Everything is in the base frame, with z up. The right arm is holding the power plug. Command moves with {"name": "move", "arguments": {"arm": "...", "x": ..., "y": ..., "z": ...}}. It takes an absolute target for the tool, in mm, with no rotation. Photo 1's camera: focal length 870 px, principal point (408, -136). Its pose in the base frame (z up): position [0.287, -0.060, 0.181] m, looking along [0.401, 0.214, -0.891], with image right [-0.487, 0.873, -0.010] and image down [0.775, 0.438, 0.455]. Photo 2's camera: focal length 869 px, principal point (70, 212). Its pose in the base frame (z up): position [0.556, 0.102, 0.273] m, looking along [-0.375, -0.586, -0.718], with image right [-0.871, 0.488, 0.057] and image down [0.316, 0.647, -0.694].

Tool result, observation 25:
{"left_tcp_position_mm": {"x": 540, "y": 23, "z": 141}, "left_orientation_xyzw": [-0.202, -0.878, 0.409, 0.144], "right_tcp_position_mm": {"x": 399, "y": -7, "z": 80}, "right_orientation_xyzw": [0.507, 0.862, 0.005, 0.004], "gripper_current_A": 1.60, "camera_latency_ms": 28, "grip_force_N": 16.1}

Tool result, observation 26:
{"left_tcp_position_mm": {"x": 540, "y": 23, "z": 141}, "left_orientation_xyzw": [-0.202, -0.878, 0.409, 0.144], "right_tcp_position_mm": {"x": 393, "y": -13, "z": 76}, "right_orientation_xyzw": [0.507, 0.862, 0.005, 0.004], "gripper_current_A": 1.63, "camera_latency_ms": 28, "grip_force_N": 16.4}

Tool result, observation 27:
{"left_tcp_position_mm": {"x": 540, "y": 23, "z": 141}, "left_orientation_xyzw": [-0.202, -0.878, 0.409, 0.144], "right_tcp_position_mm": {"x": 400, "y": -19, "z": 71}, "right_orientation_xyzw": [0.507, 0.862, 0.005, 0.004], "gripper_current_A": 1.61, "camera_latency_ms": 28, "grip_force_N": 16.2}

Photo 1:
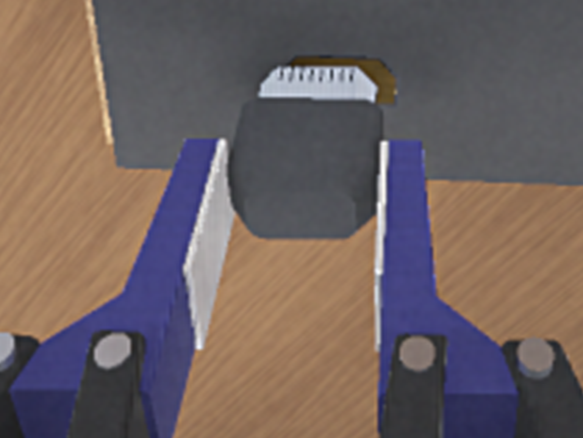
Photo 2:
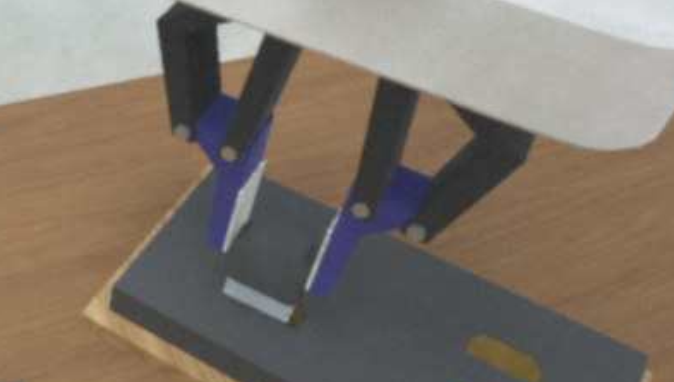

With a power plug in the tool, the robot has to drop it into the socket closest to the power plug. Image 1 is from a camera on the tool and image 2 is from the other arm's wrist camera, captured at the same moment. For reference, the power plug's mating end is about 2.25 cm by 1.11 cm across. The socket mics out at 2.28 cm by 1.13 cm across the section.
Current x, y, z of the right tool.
{"x": 400, "y": -19, "z": 71}

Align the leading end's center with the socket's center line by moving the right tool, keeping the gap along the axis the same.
{"name": "move", "arguments": {"arm": "right", "x": 397, "y": -16, "z": 71}}
